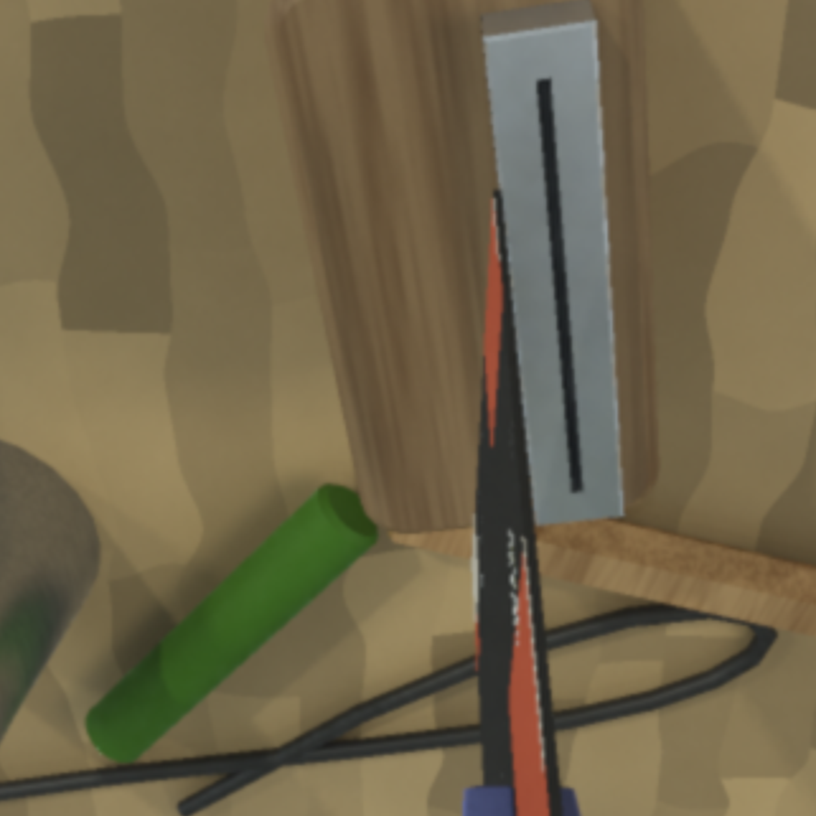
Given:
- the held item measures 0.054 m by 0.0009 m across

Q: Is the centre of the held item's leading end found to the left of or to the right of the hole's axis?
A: Left

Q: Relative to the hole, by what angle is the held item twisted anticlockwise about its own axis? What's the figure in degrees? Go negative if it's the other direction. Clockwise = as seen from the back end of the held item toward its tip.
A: -9

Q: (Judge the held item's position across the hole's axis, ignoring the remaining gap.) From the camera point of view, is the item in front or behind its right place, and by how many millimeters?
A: Behind, 4 mm

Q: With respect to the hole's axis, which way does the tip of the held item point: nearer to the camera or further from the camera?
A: Nearer

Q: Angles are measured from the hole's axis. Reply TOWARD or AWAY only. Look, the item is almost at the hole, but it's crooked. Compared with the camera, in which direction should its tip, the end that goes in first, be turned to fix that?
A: AWAY
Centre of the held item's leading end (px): (484, 399)
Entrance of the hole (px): (562, 307)
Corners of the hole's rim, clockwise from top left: (536, 86), (551, 84), (583, 487), (570, 488)
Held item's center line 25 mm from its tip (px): (495, 553)
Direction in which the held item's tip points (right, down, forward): [0.00, -0.73, 0.68]
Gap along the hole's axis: 12 mm
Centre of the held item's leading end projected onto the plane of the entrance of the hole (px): (481, 347)
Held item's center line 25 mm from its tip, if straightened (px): (493, 531)
